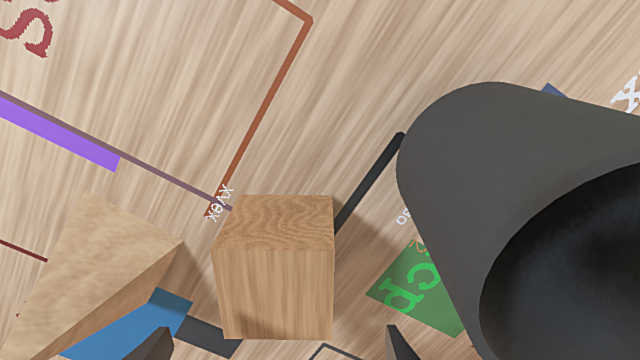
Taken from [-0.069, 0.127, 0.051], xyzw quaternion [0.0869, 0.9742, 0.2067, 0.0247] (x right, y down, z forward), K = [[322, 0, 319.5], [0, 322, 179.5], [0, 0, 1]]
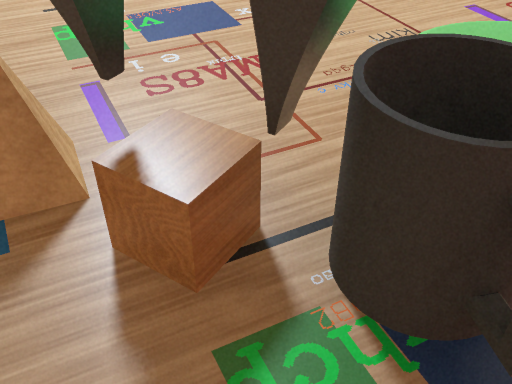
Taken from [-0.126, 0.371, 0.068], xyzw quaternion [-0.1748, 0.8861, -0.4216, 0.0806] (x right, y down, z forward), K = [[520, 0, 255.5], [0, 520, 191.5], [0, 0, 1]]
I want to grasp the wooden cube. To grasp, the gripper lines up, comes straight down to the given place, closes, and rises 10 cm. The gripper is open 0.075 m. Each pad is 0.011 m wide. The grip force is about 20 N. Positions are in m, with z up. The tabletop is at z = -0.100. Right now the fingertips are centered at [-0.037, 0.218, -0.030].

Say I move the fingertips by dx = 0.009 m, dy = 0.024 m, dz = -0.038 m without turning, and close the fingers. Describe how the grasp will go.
It's held firmly, and lifts cleanly.
